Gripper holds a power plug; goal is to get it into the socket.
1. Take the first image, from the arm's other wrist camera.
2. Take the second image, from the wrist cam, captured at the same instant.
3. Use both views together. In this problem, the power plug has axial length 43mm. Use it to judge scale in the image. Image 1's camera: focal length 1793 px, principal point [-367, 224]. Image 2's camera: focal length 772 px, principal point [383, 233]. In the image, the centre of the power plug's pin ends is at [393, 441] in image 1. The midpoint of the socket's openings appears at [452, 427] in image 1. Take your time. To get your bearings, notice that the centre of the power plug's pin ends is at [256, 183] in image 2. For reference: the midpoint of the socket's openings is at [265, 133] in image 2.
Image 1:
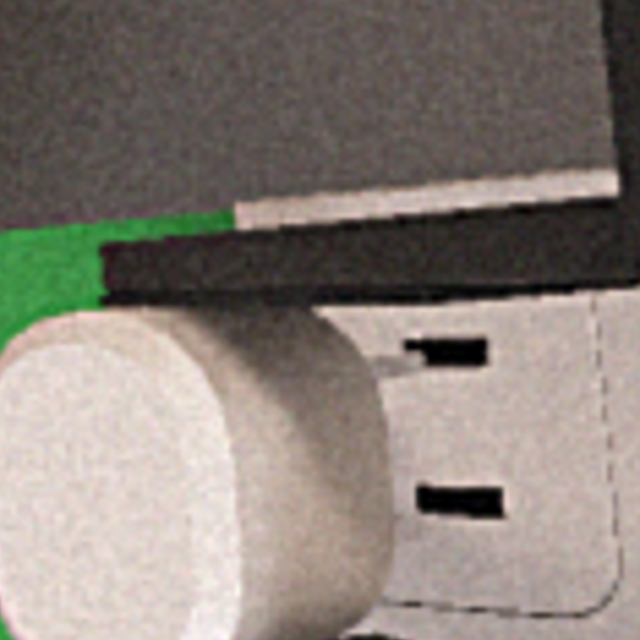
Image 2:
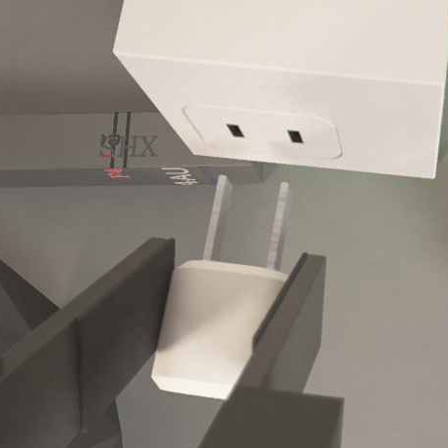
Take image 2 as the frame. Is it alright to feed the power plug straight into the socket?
Yes. It's lined up and straight, so push it straight in.
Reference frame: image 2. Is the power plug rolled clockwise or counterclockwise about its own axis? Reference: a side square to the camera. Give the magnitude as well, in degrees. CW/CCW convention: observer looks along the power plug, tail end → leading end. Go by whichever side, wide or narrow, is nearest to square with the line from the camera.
14° counterclockwise
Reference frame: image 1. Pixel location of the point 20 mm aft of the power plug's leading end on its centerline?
[266, 469]
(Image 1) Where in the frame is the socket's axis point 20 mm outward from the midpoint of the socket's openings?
[332, 455]
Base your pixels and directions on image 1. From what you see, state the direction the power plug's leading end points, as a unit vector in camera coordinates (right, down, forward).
[0.75, -0.02, 0.66]
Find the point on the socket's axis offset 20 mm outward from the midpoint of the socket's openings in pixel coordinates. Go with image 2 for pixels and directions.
[250, 226]
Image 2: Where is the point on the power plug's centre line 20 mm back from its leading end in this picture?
[239, 278]
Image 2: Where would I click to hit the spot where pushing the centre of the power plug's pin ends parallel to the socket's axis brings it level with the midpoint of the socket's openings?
[265, 133]
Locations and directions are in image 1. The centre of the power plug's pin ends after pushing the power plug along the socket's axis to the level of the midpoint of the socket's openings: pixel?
[457, 427]
